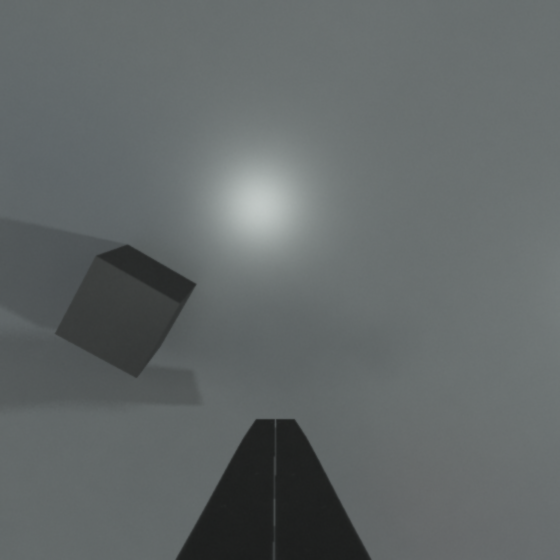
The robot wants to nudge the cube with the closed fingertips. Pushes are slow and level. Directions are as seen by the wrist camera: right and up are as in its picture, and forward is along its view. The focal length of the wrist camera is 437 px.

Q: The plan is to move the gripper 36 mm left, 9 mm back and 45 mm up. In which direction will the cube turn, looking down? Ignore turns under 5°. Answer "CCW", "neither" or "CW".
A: CCW
